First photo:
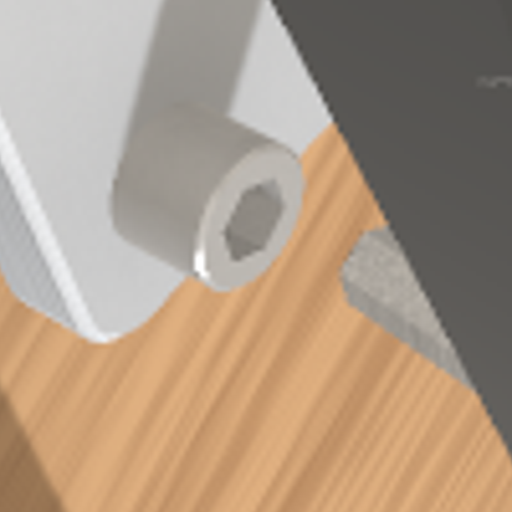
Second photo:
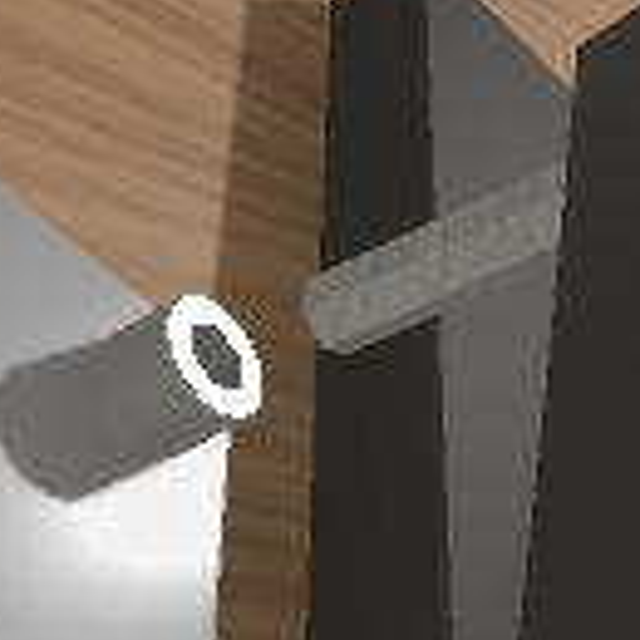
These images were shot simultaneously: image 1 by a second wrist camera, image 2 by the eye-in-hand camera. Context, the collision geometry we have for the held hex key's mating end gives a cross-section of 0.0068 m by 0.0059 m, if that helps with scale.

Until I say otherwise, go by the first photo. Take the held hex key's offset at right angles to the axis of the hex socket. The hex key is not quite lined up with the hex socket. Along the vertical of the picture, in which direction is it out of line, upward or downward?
Upward
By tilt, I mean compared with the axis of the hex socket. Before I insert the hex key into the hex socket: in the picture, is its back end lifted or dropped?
Dropped
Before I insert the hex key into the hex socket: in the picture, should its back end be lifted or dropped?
Lifted
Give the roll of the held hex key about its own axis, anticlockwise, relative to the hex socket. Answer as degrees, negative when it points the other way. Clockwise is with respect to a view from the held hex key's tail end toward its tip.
-2
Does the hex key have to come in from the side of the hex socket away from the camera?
No
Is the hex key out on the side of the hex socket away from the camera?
No
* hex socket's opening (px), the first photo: (254, 219)
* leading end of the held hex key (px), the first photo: (368, 259)
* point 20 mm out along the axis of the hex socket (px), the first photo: (465, 330)
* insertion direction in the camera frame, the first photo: [-0.83, -0.47, 0.30]
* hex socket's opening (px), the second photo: (216, 355)
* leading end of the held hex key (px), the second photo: (320, 319)
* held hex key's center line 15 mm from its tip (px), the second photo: (483, 246)
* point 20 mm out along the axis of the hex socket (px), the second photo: (402, 250)
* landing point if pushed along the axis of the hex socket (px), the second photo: (214, 378)
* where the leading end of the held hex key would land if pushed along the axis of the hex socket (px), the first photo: (247, 197)
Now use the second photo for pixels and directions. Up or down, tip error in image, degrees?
Up 5°
